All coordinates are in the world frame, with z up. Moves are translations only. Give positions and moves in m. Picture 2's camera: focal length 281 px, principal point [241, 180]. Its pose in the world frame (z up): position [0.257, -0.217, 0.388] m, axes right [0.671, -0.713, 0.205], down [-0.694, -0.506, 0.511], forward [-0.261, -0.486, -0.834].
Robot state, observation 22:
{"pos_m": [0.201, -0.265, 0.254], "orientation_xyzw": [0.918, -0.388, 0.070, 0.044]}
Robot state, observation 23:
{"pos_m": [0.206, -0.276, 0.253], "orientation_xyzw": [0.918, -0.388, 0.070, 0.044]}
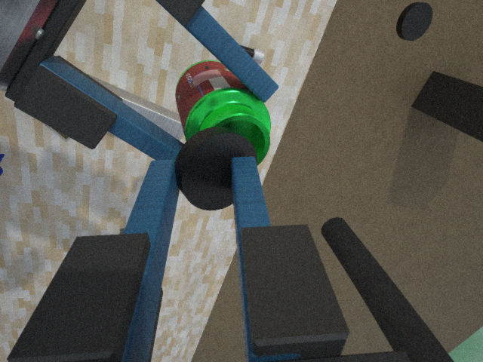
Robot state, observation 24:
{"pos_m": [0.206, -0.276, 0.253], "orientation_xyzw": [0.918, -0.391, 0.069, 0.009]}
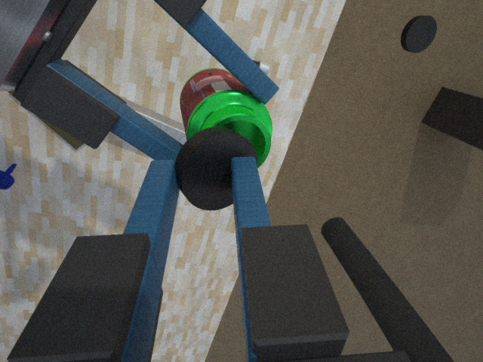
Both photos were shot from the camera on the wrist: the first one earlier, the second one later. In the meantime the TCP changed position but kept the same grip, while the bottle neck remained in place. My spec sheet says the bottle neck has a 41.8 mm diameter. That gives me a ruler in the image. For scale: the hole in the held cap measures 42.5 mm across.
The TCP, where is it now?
[0.206, -0.276, 0.253]
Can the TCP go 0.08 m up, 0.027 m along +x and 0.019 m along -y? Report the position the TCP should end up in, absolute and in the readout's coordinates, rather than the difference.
[0.233, -0.295, 0.333]
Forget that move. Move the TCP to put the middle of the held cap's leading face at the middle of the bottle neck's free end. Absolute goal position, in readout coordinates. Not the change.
[0.221, -0.284, 0.245]
